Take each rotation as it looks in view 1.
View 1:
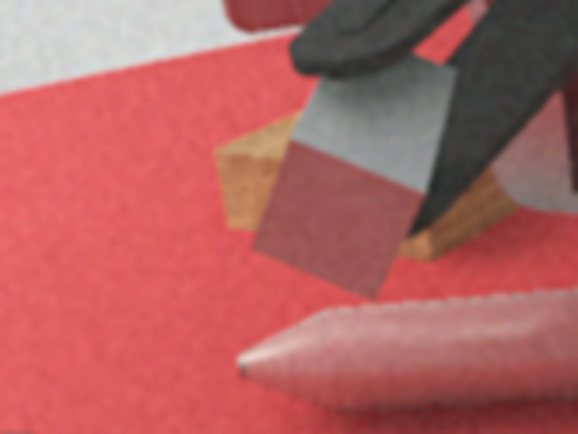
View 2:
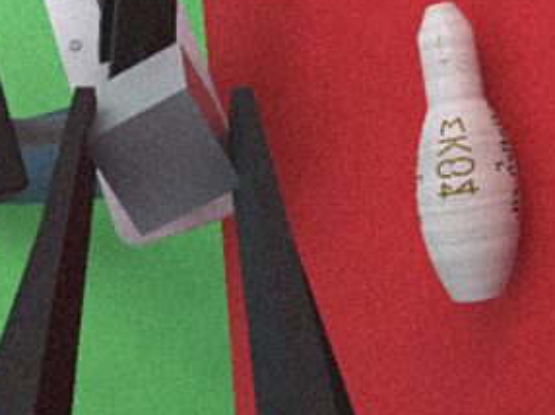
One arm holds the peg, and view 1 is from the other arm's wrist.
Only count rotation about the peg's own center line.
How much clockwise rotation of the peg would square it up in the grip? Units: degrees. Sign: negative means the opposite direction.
-29.7
